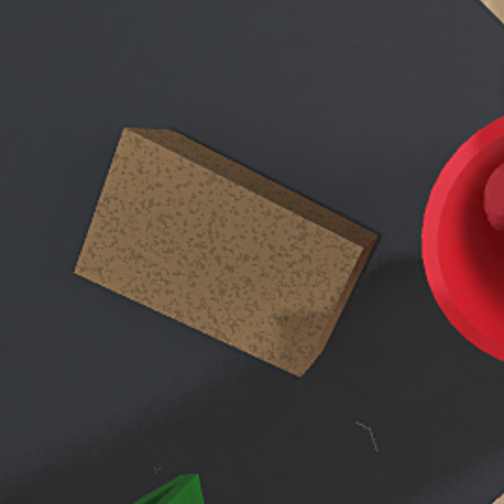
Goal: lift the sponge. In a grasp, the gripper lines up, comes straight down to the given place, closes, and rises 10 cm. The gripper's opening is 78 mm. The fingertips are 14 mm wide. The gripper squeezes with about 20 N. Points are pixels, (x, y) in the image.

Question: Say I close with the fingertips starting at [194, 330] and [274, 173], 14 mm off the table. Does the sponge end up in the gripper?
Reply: Yes.
